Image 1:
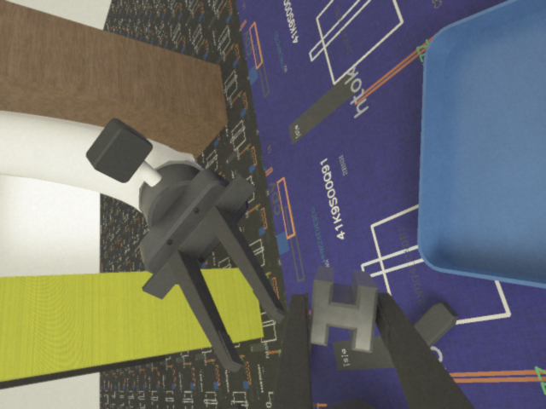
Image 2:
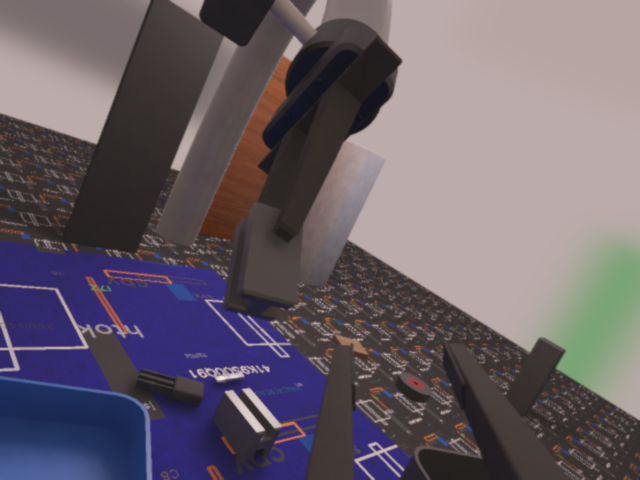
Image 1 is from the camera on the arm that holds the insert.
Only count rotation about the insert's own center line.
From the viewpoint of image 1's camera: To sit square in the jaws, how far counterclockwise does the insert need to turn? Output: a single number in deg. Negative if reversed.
7.6
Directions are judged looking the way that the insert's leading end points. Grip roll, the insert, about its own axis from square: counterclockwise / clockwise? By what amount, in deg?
Clockwise, 7.6°
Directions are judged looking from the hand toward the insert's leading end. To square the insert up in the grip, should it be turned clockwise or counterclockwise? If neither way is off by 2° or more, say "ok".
Counterclockwise
